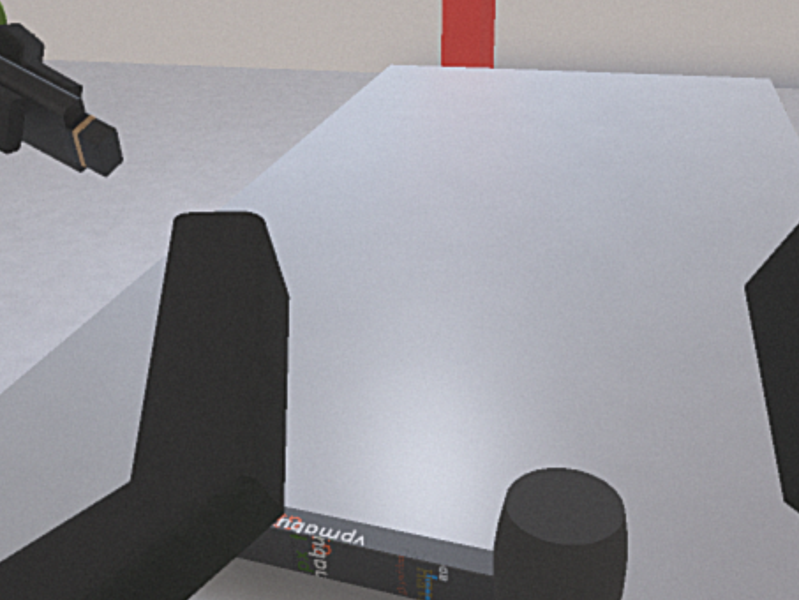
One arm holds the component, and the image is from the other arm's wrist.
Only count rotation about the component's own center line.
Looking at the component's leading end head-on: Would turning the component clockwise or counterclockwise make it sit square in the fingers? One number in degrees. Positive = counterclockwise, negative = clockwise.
-28

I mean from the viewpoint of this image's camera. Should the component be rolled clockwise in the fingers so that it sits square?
yes
